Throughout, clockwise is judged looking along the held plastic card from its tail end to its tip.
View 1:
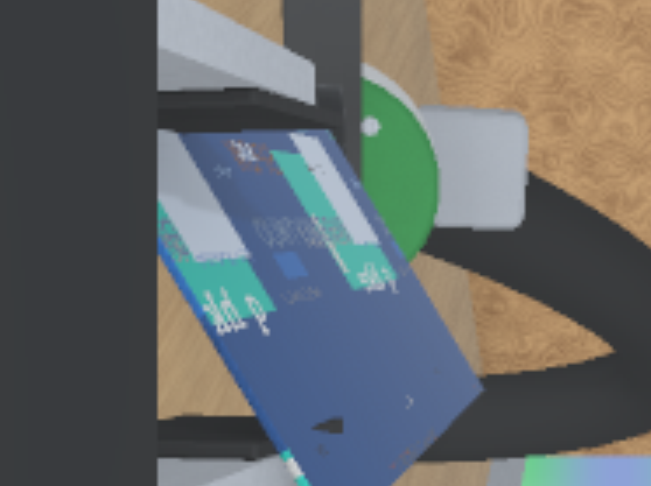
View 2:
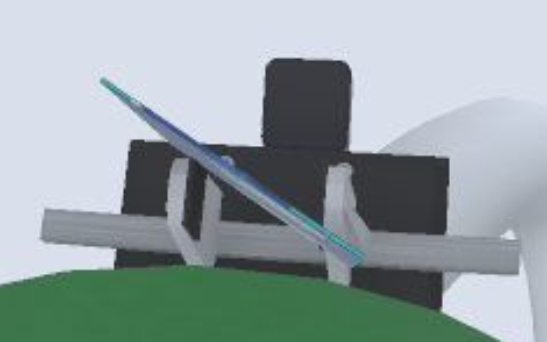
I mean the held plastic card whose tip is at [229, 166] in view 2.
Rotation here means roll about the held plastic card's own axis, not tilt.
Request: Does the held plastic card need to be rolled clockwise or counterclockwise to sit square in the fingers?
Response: Clockwise
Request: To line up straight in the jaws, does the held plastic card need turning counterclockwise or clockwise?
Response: Clockwise
